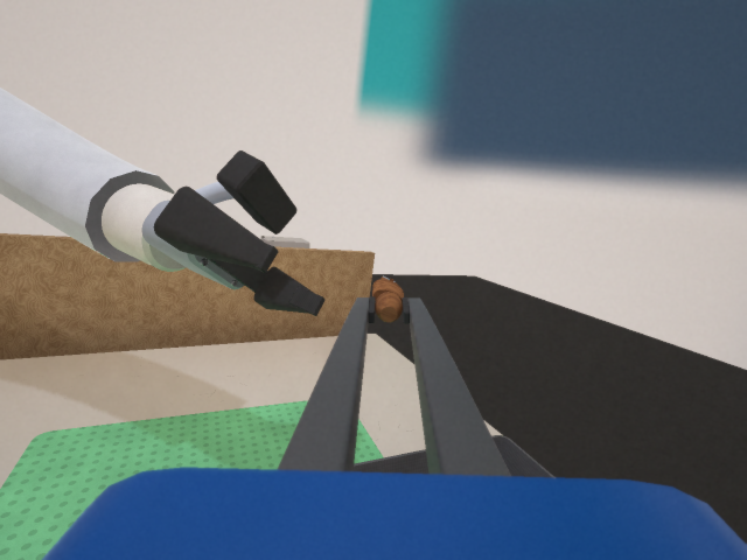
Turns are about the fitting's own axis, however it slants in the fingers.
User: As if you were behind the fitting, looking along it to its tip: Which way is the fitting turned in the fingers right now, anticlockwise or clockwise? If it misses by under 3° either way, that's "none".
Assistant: clockwise

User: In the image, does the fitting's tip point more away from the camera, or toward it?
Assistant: away

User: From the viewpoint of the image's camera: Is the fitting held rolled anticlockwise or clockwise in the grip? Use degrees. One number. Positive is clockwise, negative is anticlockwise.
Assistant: 25

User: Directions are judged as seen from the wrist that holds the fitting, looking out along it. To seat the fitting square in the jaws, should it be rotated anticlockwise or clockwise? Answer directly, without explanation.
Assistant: anticlockwise
